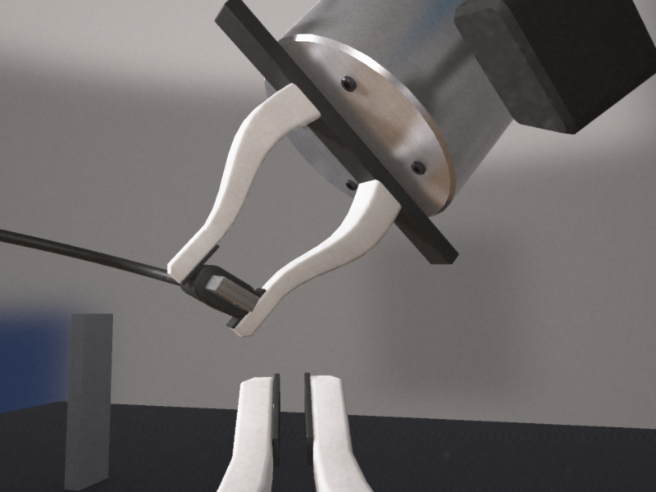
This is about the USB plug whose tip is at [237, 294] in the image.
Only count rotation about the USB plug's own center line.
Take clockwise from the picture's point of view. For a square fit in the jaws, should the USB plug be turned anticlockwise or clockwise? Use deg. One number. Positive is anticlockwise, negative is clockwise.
-11.3

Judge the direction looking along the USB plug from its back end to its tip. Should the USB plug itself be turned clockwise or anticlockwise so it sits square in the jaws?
anticlockwise

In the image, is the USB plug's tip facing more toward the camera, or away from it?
toward
